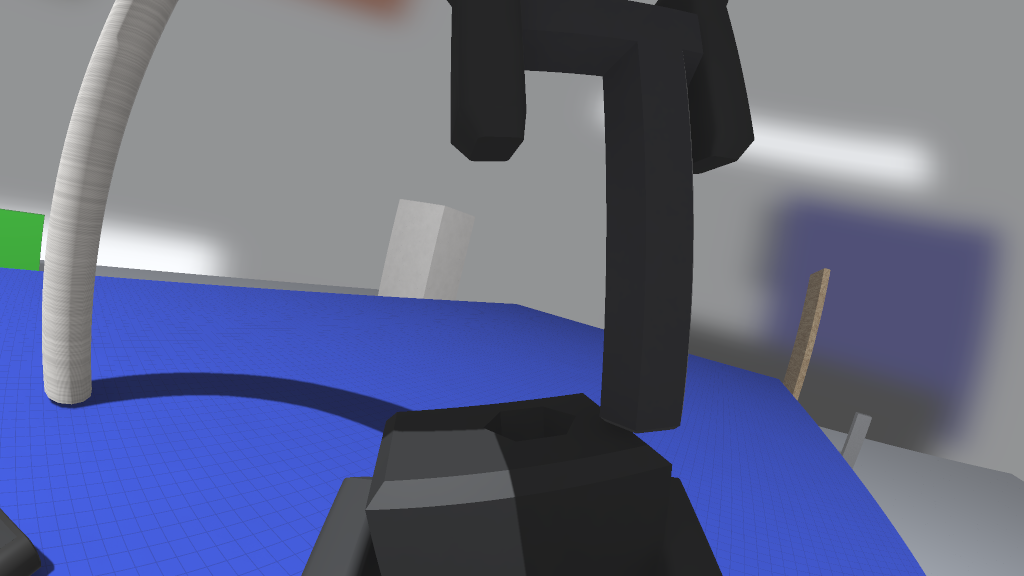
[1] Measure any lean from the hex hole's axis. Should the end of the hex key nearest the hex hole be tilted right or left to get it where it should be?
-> right
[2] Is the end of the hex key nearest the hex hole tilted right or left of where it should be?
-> left
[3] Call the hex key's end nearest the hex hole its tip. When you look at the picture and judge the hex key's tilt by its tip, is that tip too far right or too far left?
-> The tip is too far left.
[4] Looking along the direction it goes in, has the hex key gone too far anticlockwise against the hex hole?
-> No
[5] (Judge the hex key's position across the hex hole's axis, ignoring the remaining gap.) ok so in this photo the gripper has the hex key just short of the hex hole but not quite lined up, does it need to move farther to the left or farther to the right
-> farther to the left
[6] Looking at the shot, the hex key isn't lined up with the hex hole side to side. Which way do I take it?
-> Left
